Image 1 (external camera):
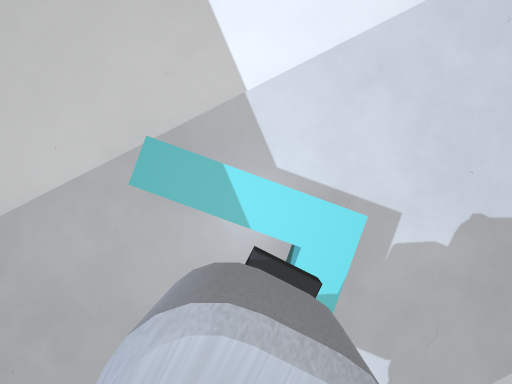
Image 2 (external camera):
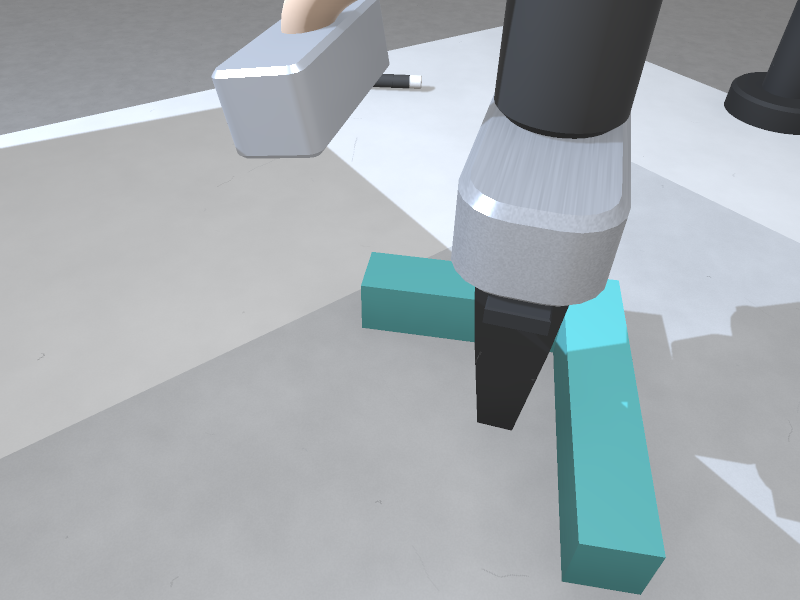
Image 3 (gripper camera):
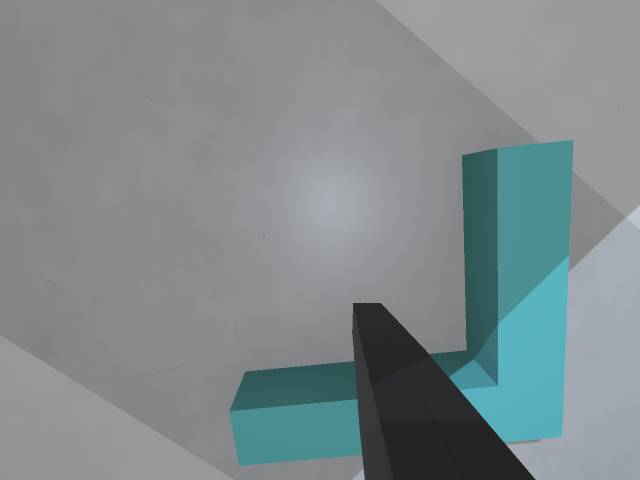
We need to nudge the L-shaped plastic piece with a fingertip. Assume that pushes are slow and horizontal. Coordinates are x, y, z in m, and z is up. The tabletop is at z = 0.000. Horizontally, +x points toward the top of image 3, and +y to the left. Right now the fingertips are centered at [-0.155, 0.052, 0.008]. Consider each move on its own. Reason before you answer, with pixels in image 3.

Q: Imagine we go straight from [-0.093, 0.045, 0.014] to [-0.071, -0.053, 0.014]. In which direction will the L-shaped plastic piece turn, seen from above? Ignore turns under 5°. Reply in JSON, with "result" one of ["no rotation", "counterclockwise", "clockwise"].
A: Center of mass: [436, 347]
Path: [387, 196] to [607, 145]
Looking along the push, its line passes 0.079 m left of the center of mass.
Pushing on the left turns it clockwise.
Answer: {"result": "clockwise"}

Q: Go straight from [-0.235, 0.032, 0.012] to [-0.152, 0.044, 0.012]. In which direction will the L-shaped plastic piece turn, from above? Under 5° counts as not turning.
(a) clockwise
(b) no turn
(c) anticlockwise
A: Center of mass: [436, 347]
Path: [400, 458] to [383, 315]
Looking along the push, its line passes 0.024 m left of the center of mass.
Pushing on the left turns it clockwise.
Answer: a

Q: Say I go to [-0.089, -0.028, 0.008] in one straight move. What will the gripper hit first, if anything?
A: Path of the gripper's tip: [366, 316] to [536, 186]
Height above the table: 0.008 m to 0.008 m
After 0.055 m, a finger hits the L-shaped plastic piece at [498, 236].
Answer: The L-shaped plastic piece
